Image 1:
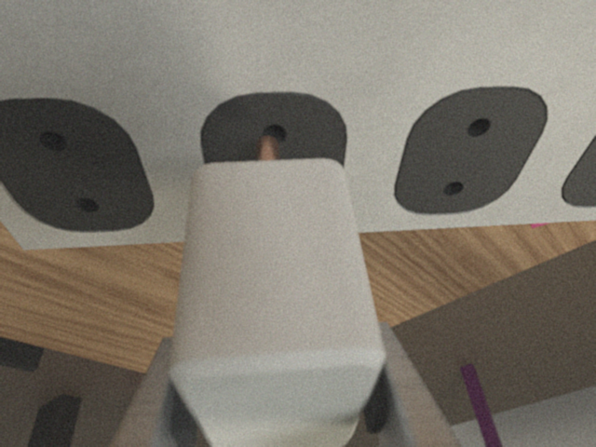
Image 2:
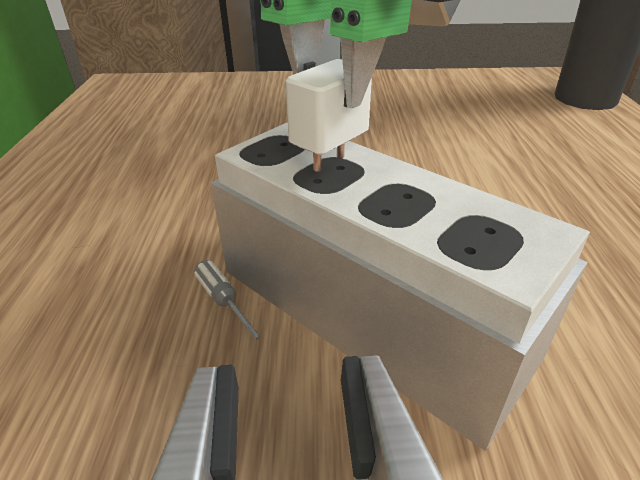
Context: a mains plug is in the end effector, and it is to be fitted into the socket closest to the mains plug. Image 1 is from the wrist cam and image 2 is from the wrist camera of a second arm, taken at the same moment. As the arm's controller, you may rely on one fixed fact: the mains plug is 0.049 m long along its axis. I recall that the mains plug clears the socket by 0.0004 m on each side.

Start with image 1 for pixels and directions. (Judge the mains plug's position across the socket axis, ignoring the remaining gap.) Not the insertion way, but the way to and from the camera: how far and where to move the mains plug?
2.0 mm farther from the camera
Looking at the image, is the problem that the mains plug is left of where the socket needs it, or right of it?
It's left of it.
